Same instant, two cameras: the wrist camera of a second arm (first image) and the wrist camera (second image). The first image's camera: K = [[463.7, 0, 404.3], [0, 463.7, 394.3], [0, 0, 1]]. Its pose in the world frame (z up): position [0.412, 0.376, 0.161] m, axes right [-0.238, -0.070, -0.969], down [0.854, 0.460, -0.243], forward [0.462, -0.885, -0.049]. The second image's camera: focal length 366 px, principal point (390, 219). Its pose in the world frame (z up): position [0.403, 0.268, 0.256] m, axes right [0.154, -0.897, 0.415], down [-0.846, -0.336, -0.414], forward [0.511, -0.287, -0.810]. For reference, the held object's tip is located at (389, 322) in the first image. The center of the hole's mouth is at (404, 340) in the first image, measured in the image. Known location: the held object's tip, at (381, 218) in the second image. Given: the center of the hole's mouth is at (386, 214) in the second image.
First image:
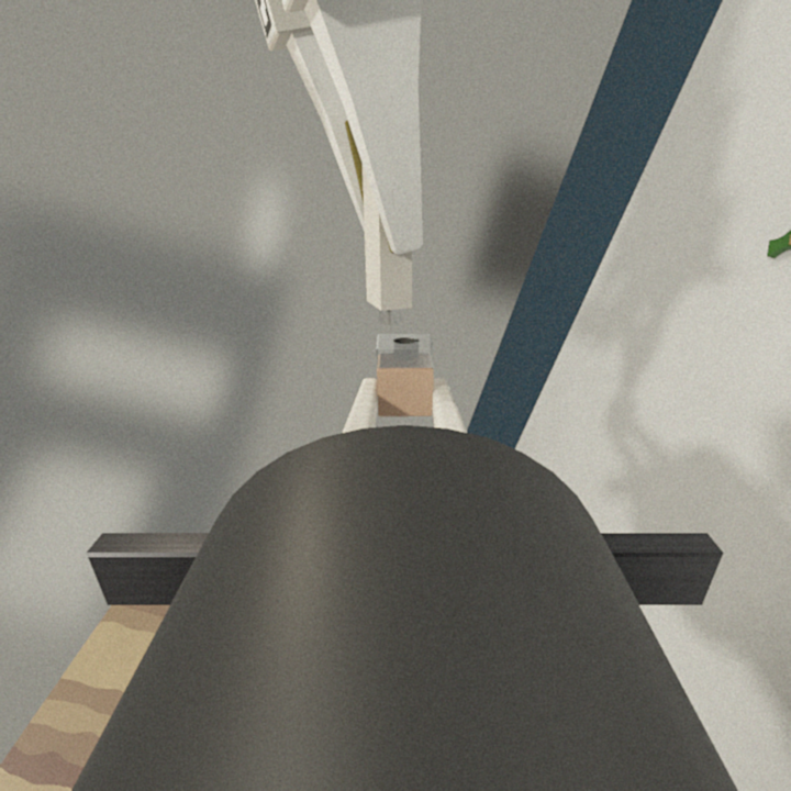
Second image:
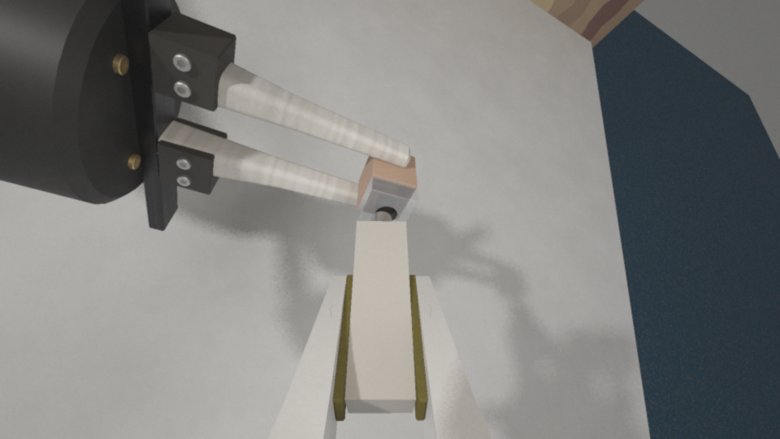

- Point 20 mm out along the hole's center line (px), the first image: (404, 277)
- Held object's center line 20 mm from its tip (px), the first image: (388, 255)
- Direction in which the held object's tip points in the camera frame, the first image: [0.00, 0.92, 0.40]
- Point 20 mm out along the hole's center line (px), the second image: (386, 263)
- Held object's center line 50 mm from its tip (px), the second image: (380, 389)
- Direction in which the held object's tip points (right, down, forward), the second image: [-0.01, -0.74, 0.67]
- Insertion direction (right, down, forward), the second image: [-0.01, -0.74, 0.67]
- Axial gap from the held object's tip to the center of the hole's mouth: 7 mm
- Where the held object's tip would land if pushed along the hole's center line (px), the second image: (381, 202)
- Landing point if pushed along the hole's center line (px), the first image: (389, 343)
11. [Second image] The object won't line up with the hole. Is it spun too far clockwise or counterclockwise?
It's spun 19° too far counterclockwise.
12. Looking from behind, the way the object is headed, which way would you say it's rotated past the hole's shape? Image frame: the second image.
Counterclockwise.
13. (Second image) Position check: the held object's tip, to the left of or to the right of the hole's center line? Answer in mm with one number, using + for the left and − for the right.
+2
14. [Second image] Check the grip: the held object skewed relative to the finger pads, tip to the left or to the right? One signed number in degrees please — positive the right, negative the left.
0
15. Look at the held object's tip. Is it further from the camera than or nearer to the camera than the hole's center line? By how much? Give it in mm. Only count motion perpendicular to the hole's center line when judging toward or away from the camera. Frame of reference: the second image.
Nearer, 6 mm
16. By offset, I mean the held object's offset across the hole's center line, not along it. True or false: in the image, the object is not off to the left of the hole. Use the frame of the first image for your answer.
False
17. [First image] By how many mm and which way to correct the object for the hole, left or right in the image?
5 mm right
